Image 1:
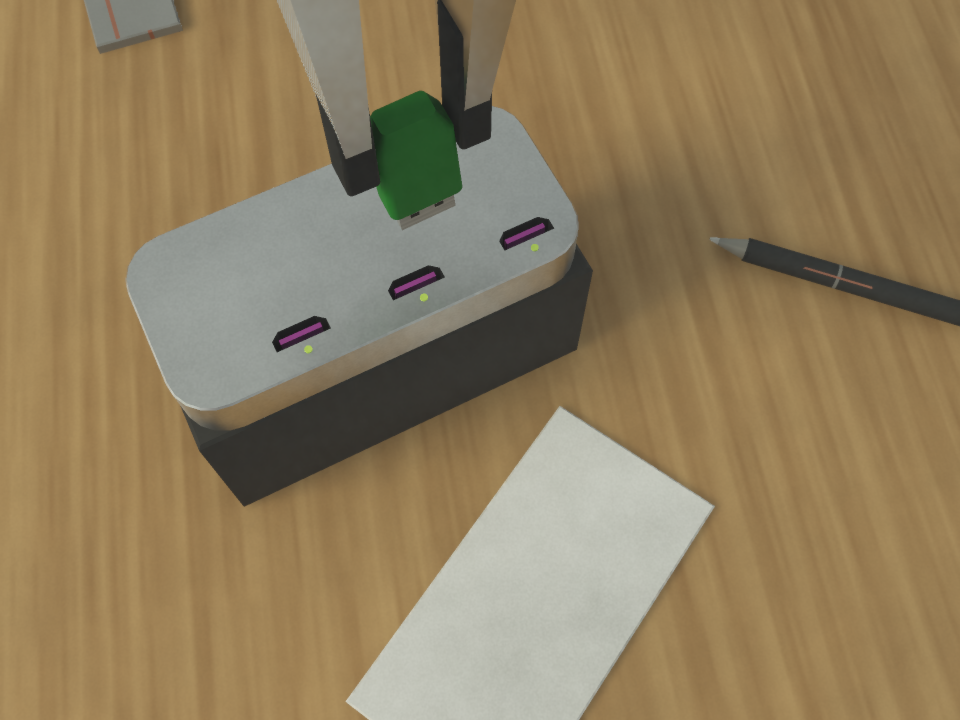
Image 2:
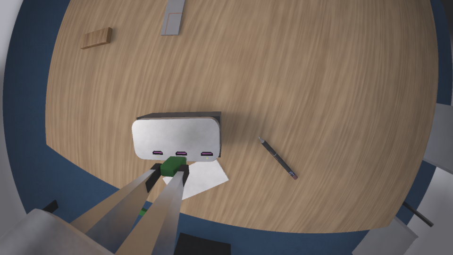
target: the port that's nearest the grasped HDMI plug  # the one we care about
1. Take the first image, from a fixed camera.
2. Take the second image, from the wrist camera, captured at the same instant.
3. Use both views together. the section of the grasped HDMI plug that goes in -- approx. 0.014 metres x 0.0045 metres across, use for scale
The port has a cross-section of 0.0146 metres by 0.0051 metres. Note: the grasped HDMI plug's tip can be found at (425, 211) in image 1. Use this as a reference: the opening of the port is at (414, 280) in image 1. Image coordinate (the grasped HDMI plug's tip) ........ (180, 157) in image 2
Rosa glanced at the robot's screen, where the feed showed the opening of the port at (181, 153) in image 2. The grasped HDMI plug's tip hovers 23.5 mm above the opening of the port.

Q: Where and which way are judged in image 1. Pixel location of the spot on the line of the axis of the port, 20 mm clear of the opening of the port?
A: (409, 241)
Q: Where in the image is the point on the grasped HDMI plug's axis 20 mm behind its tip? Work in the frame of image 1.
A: (414, 164)
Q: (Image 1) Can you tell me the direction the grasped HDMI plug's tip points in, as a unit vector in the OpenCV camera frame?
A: [0.06, 0.38, 0.92]
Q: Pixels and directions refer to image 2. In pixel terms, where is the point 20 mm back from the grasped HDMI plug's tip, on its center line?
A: (174, 164)
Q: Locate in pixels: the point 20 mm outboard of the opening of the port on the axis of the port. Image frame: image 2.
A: (176, 159)
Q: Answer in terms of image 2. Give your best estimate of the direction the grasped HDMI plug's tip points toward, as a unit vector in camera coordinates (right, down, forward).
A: [0.06, -0.18, 0.98]
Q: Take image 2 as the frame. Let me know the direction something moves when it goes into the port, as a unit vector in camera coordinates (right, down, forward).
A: [0.00, -0.20, 0.98]
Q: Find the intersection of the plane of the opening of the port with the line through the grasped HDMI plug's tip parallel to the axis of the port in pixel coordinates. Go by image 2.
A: (185, 150)
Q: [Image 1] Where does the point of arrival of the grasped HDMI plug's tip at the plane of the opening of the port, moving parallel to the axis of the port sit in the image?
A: (429, 259)
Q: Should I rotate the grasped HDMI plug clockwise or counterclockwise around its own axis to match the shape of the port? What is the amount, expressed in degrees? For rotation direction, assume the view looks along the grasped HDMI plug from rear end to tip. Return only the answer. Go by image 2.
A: 0°
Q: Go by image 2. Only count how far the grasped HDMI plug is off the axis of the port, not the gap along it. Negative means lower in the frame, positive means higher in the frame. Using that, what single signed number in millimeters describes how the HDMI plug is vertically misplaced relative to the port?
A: +3.9 mm
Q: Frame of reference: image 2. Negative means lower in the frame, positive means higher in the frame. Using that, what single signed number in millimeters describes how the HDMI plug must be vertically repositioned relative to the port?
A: -3.9 mm
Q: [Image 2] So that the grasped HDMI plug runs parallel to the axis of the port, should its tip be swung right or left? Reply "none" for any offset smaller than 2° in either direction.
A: left
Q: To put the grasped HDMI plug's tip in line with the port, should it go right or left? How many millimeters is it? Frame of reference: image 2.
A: 6.1 mm left
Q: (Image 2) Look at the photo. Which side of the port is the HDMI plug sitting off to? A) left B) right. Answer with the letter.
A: B
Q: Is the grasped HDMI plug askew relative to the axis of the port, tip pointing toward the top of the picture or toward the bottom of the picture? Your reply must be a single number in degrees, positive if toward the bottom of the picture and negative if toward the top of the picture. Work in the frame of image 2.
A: 1
